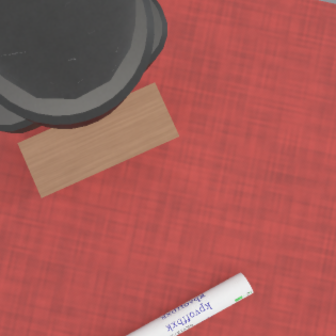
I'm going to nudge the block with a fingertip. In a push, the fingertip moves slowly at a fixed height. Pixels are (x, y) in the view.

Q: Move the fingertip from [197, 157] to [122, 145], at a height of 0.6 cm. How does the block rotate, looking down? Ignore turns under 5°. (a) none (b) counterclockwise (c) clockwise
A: b
